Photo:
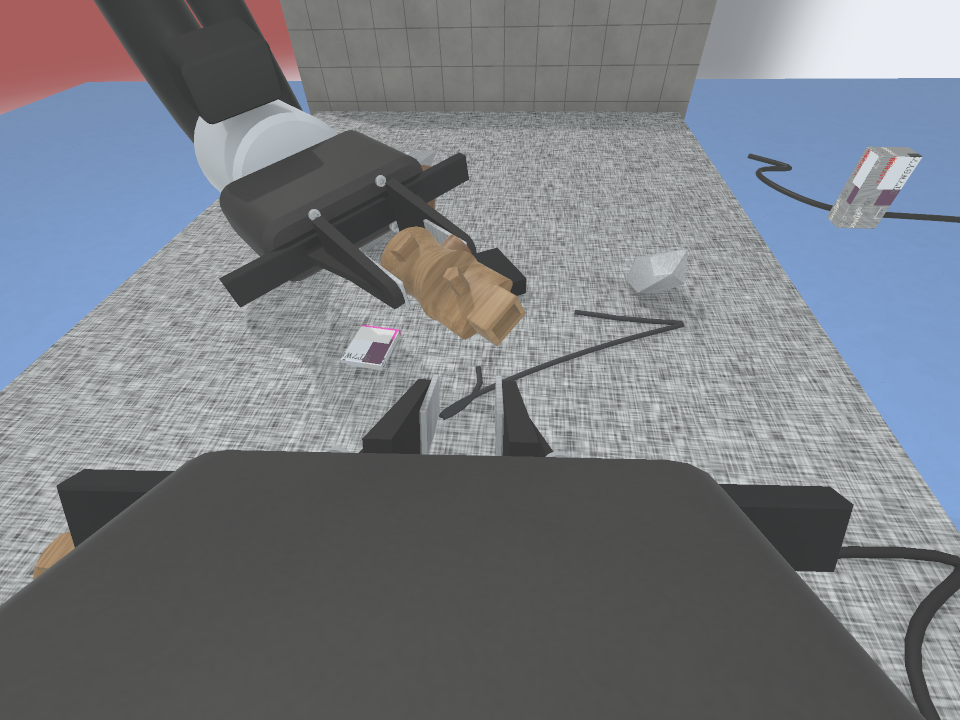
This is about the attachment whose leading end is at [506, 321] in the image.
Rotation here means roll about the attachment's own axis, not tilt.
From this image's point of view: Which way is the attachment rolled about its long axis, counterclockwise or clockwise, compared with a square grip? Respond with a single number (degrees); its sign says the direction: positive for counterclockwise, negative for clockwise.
19

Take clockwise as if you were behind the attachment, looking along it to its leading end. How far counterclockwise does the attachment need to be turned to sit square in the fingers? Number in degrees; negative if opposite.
19

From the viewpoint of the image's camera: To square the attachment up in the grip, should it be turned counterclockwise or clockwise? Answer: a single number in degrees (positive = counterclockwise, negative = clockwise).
-19

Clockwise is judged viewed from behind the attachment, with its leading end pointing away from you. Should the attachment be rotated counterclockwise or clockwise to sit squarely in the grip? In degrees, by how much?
Counterclockwise, 19 degrees
